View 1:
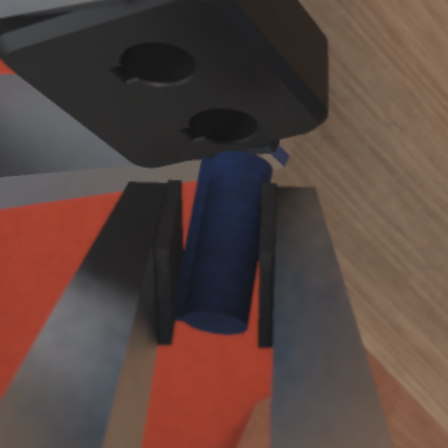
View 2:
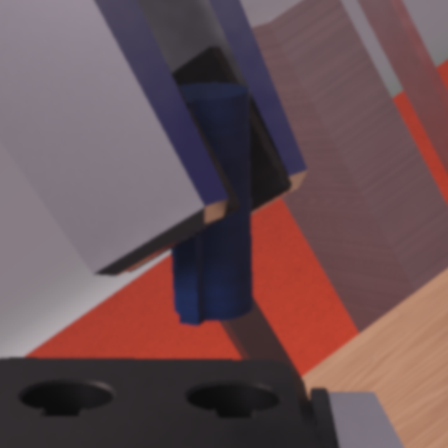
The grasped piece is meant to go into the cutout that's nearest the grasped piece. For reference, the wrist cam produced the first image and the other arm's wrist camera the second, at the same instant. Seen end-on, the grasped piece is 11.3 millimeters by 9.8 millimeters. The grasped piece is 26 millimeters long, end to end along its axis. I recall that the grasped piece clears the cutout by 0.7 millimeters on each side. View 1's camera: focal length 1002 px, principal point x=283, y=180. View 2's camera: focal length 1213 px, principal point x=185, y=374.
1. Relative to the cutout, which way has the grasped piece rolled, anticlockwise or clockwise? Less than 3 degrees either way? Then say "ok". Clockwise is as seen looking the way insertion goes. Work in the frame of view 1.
clockwise
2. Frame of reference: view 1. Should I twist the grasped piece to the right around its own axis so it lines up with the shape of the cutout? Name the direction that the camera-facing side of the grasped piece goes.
no
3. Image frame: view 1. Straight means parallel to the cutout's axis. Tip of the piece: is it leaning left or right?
Right.
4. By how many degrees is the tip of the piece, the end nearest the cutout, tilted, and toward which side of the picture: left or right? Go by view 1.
7° to the right
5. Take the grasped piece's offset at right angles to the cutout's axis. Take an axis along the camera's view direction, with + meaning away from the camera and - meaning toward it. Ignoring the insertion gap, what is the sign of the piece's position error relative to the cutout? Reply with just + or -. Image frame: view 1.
-
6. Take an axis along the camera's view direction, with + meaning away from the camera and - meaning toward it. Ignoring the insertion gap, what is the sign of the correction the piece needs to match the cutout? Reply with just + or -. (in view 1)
+
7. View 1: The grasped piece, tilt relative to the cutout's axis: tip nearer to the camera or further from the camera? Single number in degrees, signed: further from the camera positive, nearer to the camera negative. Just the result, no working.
-1
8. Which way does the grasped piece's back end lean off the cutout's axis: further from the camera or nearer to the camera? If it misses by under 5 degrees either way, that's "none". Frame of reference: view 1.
none
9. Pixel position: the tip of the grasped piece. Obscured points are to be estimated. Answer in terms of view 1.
x=242, y=166
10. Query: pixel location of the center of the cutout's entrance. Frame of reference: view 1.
x=223, y=127
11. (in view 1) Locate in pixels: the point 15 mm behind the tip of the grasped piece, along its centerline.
x=227, y=252
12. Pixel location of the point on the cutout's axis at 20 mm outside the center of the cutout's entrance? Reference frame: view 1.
x=218, y=236
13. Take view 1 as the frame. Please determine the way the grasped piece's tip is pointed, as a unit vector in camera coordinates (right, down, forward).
[0.13, -0.88, 0.45]
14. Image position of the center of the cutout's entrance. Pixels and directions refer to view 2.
x=233, y=396
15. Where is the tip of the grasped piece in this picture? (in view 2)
x=213, y=306
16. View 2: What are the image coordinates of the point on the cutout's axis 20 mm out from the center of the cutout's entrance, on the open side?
x=236, y=233
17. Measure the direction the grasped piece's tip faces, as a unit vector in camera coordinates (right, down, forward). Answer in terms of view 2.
[0.04, 0.91, 0.41]
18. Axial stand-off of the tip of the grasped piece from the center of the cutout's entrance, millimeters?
9.8 mm
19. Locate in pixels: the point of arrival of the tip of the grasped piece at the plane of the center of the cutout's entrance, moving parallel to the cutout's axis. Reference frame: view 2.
x=212, y=382
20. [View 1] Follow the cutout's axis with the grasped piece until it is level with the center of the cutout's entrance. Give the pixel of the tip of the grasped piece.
x=244, y=113
